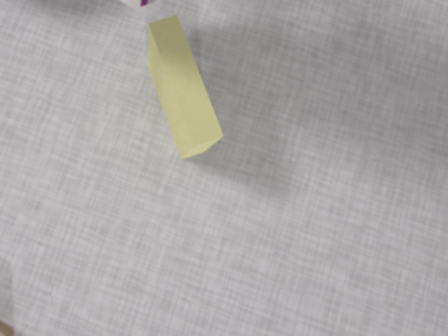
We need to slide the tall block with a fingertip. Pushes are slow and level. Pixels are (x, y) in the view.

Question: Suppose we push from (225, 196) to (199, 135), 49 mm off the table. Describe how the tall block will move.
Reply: It slides along with almost no turn.
